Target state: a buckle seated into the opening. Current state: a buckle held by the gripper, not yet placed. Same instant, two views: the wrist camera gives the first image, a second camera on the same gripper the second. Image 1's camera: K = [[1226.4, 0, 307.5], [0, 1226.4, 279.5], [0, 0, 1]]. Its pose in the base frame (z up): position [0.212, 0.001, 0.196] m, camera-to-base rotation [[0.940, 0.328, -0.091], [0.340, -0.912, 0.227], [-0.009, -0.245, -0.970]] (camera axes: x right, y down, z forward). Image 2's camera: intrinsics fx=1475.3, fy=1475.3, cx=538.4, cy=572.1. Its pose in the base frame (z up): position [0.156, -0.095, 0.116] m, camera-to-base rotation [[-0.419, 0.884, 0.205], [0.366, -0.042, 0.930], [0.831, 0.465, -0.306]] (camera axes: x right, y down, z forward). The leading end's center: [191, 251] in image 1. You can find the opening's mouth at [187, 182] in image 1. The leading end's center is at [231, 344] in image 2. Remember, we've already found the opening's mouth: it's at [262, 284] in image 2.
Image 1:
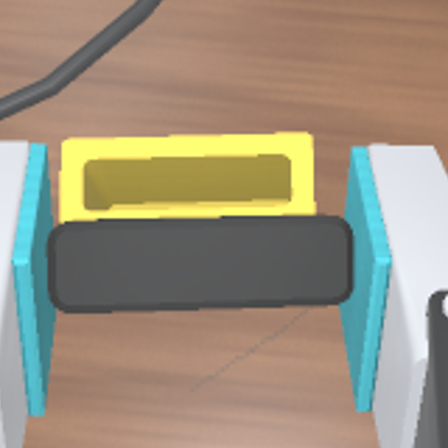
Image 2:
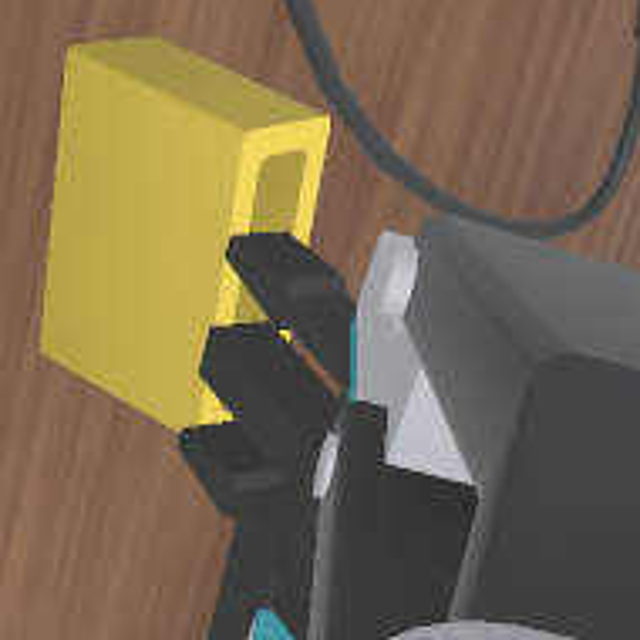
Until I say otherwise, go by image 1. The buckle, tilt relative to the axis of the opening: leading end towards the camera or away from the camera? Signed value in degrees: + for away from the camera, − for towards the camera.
+19
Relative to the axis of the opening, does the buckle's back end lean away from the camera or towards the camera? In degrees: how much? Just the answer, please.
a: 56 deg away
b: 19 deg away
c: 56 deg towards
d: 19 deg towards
d
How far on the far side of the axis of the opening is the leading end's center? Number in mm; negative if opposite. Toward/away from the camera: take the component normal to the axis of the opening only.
-12.0
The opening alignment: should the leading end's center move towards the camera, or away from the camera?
Away
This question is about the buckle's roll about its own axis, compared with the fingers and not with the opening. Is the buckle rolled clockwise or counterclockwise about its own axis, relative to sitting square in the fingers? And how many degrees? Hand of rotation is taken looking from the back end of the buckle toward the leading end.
1 deg counterclockwise
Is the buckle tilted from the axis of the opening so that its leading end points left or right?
Left
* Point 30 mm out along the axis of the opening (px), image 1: [161, 104]
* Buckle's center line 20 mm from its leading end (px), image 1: [197, 257]
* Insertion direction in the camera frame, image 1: [0.01, 0.24, 0.97]
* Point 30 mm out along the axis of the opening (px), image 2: [481, 400]
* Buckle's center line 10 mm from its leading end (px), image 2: [280, 402]
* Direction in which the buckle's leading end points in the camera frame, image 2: [-0.60, -0.66, 0.46]
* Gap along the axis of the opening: 6.3 mm
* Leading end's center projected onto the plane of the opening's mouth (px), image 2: [185, 319]
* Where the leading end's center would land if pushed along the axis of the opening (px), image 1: [195, 262]
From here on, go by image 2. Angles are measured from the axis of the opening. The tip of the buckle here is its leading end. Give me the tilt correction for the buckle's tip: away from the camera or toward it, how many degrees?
Toward the camera, 12°
